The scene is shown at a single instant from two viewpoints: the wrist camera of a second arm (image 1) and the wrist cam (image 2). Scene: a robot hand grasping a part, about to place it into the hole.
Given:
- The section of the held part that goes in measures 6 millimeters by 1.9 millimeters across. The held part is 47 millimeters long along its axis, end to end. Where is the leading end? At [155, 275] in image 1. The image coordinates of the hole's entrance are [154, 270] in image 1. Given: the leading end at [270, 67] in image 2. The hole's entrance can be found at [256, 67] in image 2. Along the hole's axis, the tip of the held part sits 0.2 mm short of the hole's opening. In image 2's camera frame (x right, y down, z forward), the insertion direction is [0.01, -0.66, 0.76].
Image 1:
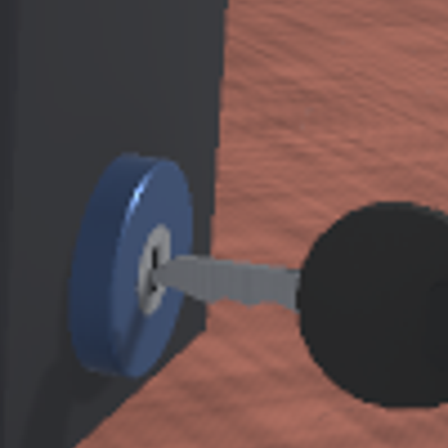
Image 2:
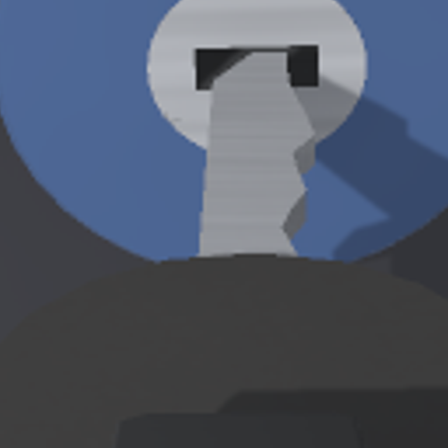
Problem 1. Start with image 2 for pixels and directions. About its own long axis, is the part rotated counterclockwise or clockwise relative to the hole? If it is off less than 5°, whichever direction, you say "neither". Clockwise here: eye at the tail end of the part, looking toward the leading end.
neither
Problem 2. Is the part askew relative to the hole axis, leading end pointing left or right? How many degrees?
3° right
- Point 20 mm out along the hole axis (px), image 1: [298, 295]
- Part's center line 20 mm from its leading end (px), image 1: [300, 294]
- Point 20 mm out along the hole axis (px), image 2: [261, 278]
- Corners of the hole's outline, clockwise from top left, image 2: [194, 48], [318, 44], [318, 86], [195, 90]
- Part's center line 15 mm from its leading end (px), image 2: [260, 222]
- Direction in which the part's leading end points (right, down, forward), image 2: [0.05, -0.66, 0.75]
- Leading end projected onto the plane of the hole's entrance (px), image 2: [270, 65]
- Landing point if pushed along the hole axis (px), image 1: [154, 275]
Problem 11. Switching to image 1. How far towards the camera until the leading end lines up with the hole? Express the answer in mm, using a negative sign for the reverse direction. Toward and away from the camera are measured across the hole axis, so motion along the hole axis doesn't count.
0
